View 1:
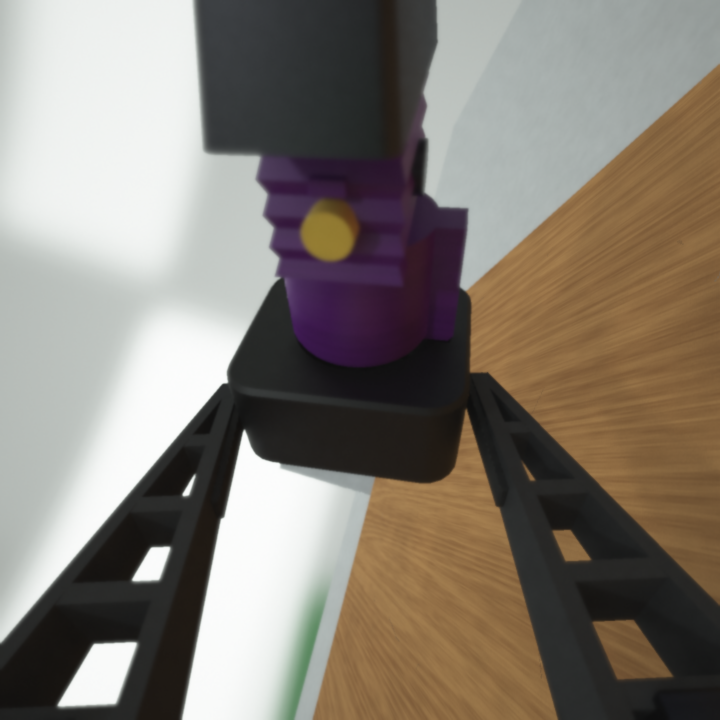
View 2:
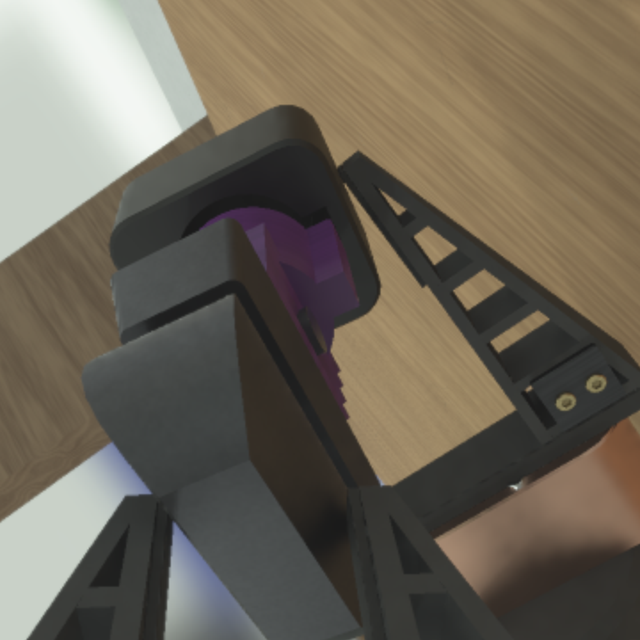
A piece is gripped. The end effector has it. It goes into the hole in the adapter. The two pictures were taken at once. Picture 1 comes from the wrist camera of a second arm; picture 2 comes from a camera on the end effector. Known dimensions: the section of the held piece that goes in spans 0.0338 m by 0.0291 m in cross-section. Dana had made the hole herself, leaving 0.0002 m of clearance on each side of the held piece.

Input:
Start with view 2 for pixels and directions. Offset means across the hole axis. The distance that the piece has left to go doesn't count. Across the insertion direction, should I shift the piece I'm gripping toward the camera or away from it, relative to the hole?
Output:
I should shift it toward the camera.

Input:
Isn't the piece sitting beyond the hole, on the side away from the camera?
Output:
Yes

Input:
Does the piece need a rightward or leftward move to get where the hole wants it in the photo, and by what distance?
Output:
Leftward, 1 mm

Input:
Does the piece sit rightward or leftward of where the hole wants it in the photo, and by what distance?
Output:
Rightward, 1 mm

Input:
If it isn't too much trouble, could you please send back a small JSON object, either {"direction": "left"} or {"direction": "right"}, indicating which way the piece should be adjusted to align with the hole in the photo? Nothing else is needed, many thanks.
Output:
{"direction": "left"}
